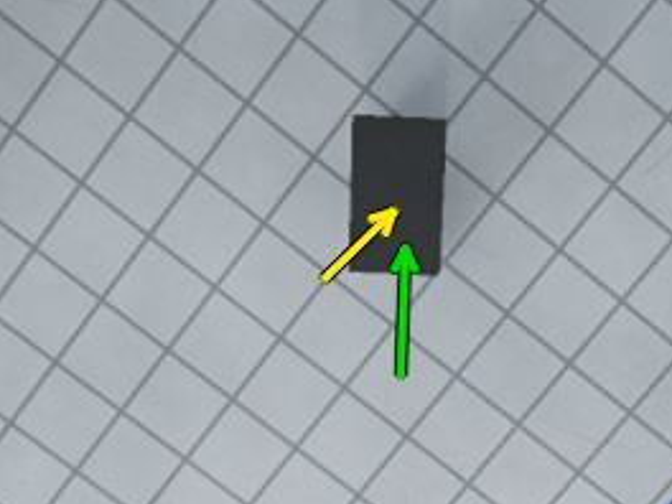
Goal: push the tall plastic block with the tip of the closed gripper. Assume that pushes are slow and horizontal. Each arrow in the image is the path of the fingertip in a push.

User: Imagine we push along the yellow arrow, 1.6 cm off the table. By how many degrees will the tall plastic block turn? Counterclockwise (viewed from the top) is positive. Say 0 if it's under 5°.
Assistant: 16
